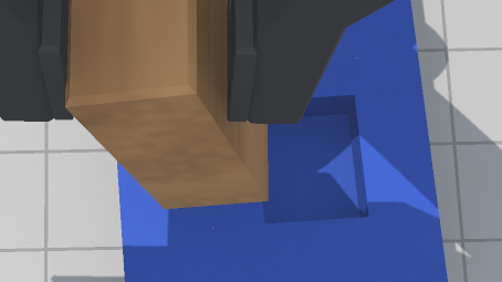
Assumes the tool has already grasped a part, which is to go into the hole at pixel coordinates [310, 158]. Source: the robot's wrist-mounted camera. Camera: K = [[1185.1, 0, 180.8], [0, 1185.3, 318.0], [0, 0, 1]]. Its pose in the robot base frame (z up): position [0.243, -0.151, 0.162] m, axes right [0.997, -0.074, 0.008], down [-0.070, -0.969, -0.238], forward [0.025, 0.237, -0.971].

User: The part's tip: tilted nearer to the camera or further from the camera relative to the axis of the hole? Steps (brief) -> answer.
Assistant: Tip at x=216, y=142
30 mm back along its center line: x=149, y=45
If it were straight, that would be at x=227, y=32
The difference has a component of 23.0 px nearer to the camera
At about 8.77 px/mm, that's 23.0 / 8.77 = 2.6 mm
Its back end leans asin(2.6 / 30) = 5° that way, so its tip points further from the camera
Answer: further
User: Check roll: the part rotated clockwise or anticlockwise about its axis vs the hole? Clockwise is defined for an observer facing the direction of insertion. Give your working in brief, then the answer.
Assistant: Across its tip, its midline runs from x=171, y=146 to x=263, y=138
Matched to the hole, that would run from x=171, y=150 to x=262, y=134
So it's rolled about 5° clockwise
Answer: clockwise
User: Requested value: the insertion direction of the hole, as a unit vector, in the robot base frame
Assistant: [0.00, 0.00, -1.00]
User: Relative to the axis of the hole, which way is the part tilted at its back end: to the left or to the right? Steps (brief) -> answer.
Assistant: Tip at x=216, y=142
30 mm back along its center line: x=149, y=45
If it were straight, that would be at x=227, y=32
The difference has a component of 74.1 px to the left
At about 9.53 px/mm, that's 74.1 / 9.53 = 7.8 mm
Its back end leans asin(7.8 / 30) = 15° that way, so its tip points to the right
Answer: left
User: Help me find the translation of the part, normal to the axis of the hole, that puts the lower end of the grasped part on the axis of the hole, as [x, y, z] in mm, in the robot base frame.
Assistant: [13.6, 1.4, 0.0]
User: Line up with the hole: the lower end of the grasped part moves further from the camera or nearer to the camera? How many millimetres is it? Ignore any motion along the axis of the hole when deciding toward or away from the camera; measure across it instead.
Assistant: further, 5.1 mm
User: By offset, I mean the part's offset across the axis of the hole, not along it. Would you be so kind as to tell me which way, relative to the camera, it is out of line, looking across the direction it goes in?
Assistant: Toward the camera
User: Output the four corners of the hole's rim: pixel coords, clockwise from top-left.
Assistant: x=253, y=101, x=354, y=94, x=368, y=216, x=264, y=223
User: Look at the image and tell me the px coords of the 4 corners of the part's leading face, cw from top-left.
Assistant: x=171, y=89, x=262, y=79, x=263, y=197, x=171, y=205
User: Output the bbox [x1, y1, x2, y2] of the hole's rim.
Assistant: [253, 94, 368, 223]
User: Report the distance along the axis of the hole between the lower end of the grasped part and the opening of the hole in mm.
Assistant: 11.6 mm
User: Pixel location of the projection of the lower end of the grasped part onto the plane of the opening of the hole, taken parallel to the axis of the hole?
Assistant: x=213, y=174
